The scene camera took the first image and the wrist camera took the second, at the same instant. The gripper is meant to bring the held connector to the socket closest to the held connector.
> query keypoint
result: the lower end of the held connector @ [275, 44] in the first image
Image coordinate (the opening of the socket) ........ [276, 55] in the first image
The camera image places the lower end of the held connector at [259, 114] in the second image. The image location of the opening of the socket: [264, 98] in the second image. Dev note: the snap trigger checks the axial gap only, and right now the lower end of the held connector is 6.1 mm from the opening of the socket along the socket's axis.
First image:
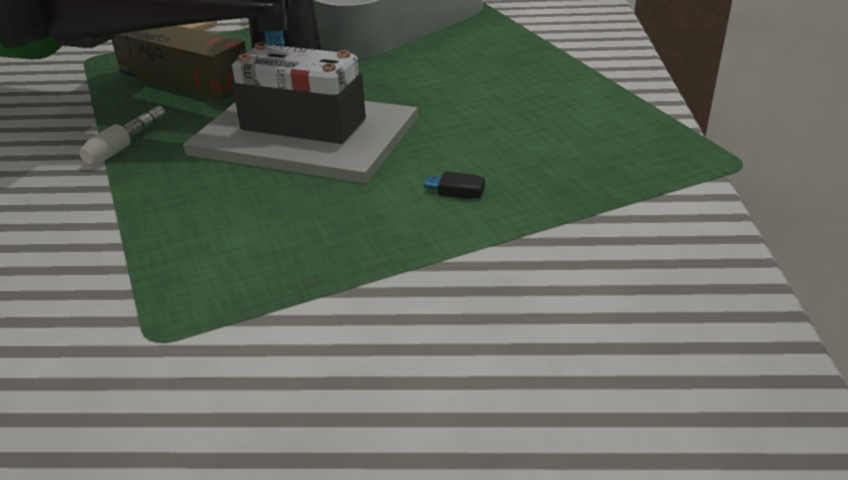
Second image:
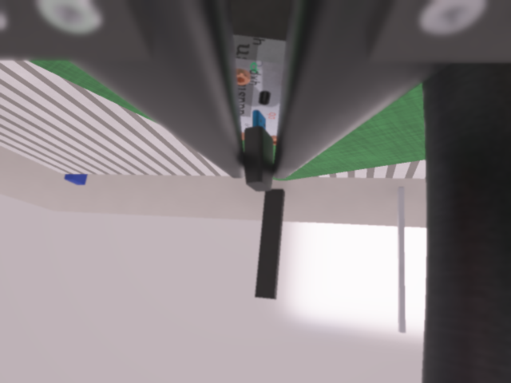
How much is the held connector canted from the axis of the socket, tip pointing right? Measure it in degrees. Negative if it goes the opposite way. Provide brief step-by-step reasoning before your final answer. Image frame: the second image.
Tip at [259, 114]
20 mm back along its center line: [259, 170]
If it were straight, that would be at [253, 170]
The difference has a component of 5.6 px right
At about 3.09 px/mm, that's 5.6 / 3.09 = 1.8 mm
Its back end leans asin(1.8 / 20) = 5° that way, so its tip points left
Answer: -5
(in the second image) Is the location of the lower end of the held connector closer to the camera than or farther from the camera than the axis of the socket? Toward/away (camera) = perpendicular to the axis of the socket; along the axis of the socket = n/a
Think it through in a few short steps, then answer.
The second image: tip at [259, 114], socket at [264, 98]
The first image: tip at [275, 44], socket at [276, 55]
Let g be the gap along the axis, d the offset away from the second image's camera, and s the offset to the right in the second image
s ≈ -1.1 mm
In the second image it looks 5.7 mm out along the axis: 0.87 g + 0.5 d = 5.7
In the first image it looks 0.2 mm across the axis (right is positive): 0.86 d + 0.5 s = 0.2
Solving: g = 6.1 mm, d = 0.9 mm
Answer: Farther
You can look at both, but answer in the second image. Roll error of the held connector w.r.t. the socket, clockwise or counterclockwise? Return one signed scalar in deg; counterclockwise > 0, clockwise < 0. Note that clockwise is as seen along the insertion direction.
25
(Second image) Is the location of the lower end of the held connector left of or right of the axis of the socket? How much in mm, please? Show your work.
Tip at [259, 114], socket at [264, 98]
Gap along the axis ≈ 6.1 mm
Pushed straight in, it lands at [261, 99]
Its miss has a component of 3.3 px left
Scale that way ≈ 2.92 px/mm
Offset = 3.3 / 2.92 = 1.1 mm
Answer: Left, 1.1 mm
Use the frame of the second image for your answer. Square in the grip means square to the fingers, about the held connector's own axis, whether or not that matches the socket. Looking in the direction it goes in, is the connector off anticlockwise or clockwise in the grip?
anticlockwise
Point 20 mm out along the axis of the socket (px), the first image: [270, 14]
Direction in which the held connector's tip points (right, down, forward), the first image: [0.01, 0.86, 0.51]
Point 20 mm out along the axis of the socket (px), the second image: [258, 152]
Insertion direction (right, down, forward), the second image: [0.10, -0.96, 0.28]
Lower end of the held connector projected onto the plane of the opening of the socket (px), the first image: [277, 56]
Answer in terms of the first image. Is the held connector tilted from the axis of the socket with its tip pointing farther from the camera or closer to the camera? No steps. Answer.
Closer
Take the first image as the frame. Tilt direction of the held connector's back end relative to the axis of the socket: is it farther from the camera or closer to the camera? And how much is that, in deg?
Farther, 5 deg
